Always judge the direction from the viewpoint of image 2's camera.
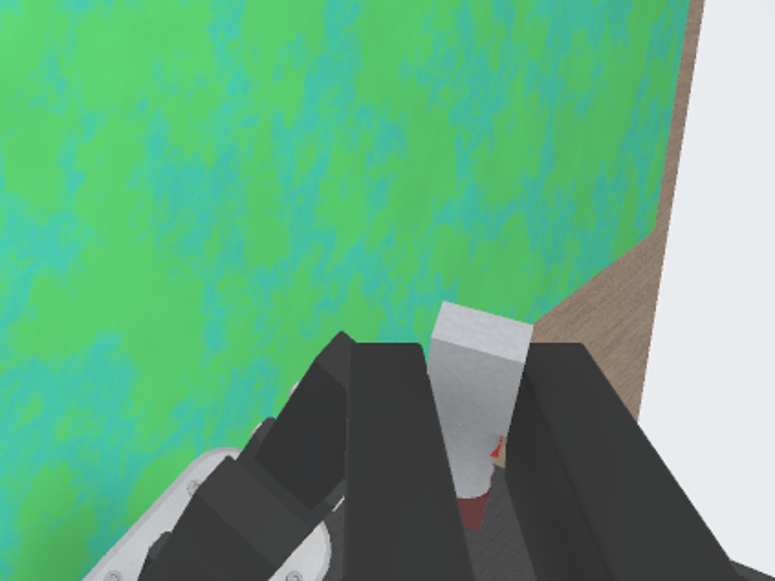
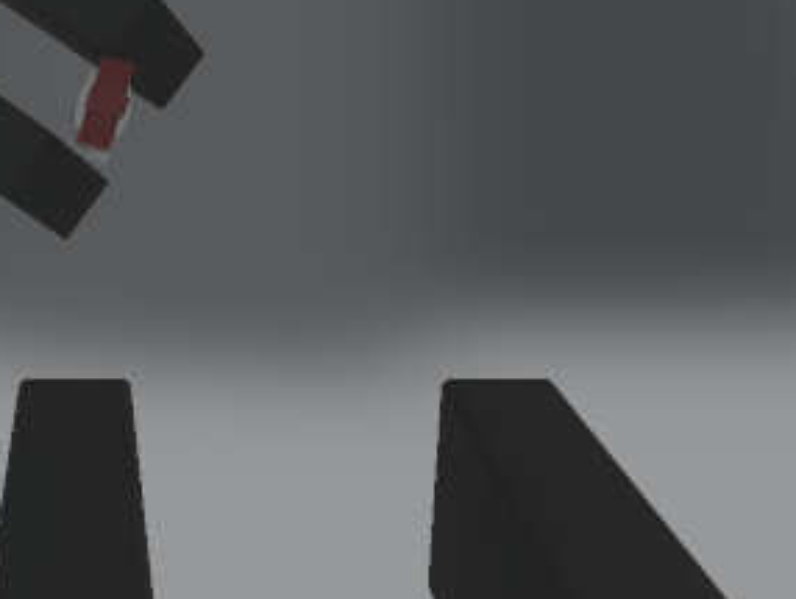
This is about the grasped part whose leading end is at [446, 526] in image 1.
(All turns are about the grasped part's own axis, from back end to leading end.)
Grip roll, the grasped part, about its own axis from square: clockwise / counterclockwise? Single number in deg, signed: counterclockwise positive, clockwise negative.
19

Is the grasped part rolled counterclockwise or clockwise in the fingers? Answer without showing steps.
counterclockwise
